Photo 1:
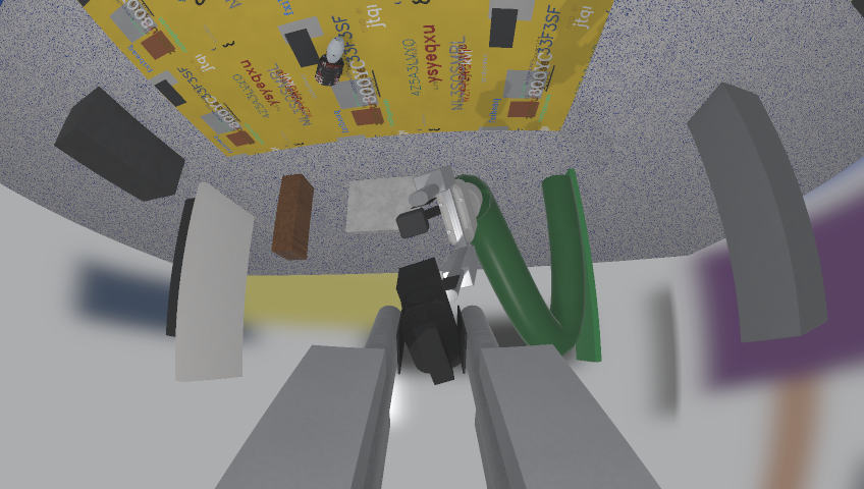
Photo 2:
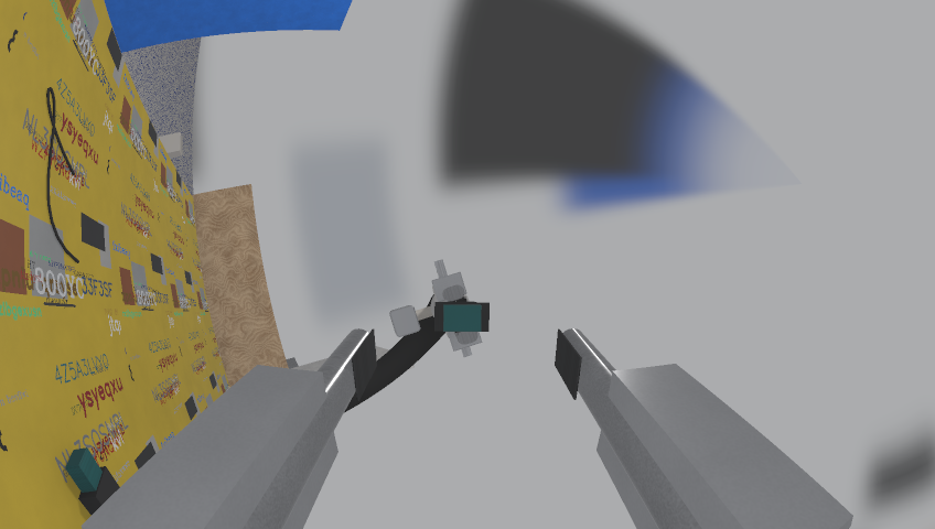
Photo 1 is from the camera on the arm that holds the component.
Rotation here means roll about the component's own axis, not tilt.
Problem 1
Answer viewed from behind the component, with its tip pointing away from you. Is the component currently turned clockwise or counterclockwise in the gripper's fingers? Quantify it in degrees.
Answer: Counterclockwise, 18 degrees
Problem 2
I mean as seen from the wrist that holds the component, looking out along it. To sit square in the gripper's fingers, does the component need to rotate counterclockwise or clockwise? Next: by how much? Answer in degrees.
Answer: Clockwise, 18 degrees
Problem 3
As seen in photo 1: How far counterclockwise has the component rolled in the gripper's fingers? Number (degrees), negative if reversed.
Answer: 18
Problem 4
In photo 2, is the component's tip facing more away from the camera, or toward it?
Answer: Toward
